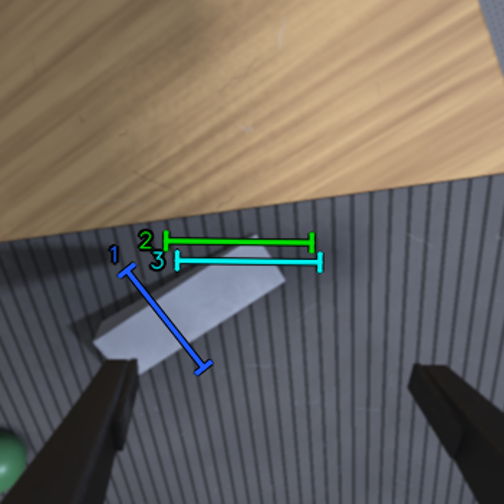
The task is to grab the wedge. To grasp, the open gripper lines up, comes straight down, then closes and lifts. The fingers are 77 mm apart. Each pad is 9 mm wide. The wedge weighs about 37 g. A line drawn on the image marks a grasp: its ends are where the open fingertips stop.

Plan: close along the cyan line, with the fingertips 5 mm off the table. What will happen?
A finger catches its edge, and pushes it aside.
